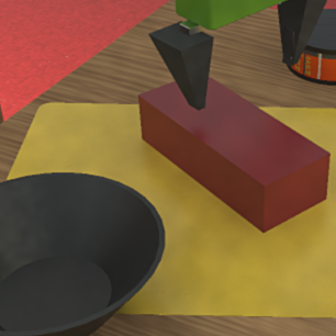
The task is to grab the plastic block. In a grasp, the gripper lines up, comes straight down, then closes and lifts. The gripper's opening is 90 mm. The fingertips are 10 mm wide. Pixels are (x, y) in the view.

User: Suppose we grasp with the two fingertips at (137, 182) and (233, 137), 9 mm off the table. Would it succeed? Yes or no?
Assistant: No
